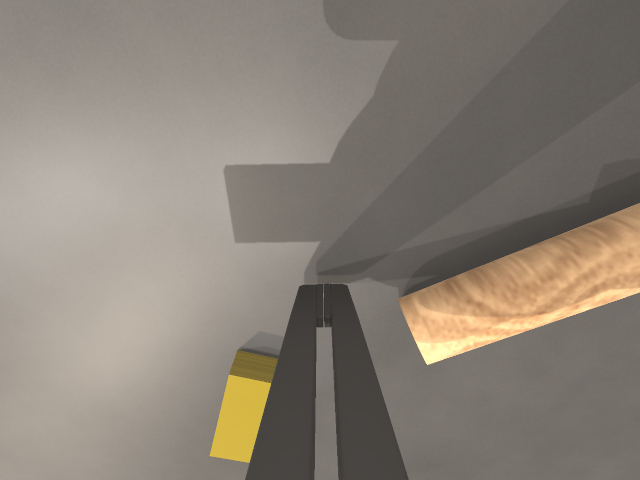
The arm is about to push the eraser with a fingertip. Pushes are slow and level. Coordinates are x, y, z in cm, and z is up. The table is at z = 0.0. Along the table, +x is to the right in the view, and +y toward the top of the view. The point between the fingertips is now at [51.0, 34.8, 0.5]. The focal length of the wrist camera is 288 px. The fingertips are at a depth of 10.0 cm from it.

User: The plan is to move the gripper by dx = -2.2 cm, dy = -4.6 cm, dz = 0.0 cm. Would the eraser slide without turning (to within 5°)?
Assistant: Yes.

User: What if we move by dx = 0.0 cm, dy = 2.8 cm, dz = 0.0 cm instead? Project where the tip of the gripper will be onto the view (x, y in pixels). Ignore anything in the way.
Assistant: [325, 213]
